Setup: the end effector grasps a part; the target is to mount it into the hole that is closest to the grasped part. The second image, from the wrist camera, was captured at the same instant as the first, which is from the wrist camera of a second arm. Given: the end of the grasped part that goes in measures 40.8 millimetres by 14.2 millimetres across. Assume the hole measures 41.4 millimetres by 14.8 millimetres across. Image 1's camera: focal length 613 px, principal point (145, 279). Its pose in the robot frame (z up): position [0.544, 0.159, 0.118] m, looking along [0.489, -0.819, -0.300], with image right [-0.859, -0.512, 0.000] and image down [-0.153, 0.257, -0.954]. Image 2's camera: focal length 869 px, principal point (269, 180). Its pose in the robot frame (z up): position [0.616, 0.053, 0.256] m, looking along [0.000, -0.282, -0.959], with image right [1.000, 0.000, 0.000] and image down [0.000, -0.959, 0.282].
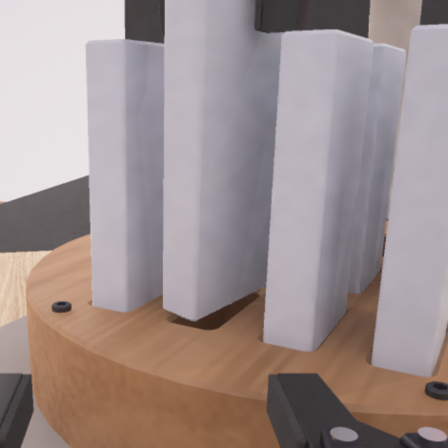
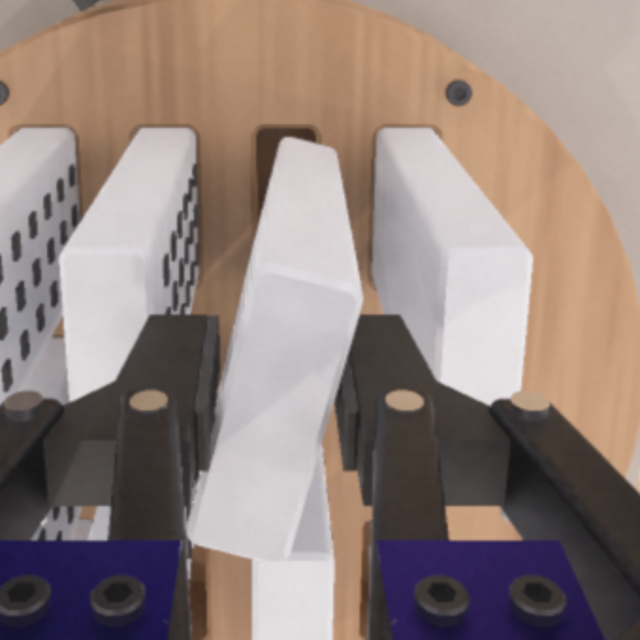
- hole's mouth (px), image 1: (218, 304)
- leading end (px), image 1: (218, 297)
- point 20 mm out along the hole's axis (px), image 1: (220, 245)
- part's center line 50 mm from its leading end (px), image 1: (225, 143)
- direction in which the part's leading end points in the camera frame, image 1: [0.00, 0.92, 0.39]
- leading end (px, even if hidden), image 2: (289, 220)
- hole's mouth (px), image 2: (285, 210)
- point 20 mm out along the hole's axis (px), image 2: (287, 238)
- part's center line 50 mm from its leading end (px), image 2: (283, 285)
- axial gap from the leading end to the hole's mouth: 1.9 mm
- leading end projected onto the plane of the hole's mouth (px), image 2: (289, 218)
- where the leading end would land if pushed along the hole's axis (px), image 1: (218, 302)
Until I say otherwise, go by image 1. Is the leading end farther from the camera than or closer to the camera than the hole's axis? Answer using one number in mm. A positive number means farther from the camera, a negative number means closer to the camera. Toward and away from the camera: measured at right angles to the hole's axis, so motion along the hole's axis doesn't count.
+2.3
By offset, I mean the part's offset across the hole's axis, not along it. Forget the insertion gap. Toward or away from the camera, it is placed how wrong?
Too far away from the camera
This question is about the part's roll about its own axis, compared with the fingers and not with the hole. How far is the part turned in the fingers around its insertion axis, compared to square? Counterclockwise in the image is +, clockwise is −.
-14.1°
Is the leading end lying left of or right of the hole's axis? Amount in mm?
0.0 mm
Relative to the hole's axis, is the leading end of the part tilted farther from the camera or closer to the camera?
farther
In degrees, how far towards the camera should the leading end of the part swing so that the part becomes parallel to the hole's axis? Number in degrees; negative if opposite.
+5.4
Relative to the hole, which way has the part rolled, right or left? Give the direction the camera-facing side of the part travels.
left
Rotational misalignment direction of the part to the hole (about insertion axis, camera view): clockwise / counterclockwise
clockwise
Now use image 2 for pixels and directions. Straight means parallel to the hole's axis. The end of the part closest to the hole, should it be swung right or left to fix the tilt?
It should be swung left.
